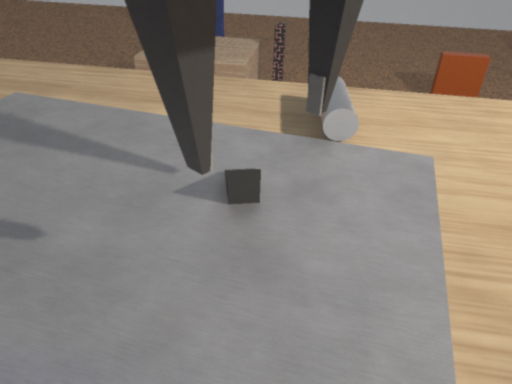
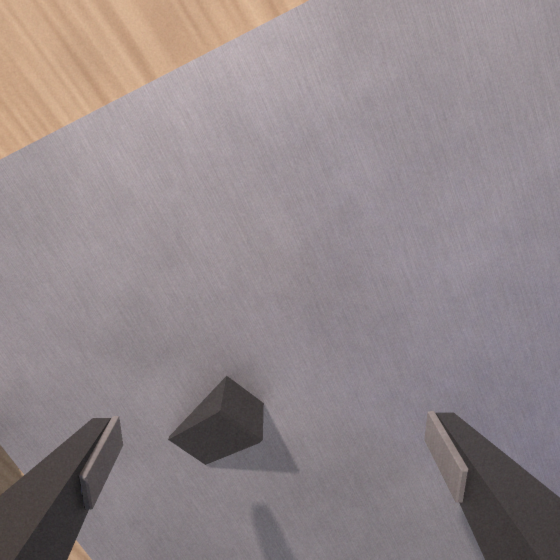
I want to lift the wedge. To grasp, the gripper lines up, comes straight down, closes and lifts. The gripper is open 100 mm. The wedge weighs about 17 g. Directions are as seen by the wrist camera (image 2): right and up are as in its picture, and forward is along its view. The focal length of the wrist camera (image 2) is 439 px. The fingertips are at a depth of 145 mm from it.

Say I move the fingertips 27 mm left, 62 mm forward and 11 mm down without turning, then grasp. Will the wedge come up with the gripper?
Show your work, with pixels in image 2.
Open fingertips: (113, 407) and (325, 404)
Their height above the table: 16 mm
Way in: clear.
The fingers overlap it by 13 mm from their tips.
They meet a corner or a slope.
That's too steep for friction to hold.
Answer: No
